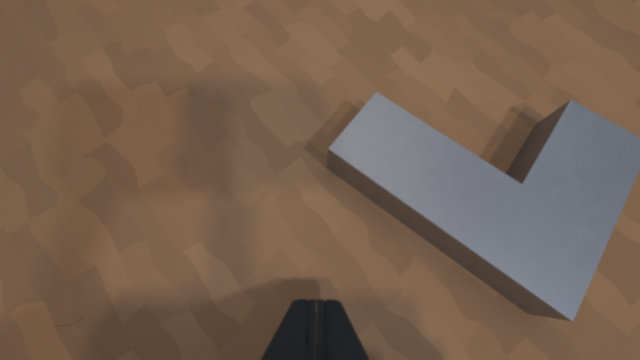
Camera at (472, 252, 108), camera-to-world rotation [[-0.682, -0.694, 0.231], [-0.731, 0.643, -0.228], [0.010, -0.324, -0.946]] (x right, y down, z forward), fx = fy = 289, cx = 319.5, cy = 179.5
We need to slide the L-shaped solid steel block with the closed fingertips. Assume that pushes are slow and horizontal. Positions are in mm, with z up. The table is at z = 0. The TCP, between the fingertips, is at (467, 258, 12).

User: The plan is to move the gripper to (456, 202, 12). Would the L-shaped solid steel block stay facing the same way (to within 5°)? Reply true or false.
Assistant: true

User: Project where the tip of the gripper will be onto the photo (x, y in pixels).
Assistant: (456, 209)

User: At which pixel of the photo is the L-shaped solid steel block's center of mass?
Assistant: (487, 190)

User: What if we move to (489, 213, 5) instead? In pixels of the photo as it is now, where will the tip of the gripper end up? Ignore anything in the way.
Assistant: (363, 170)

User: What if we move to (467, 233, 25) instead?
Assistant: (380, 243)
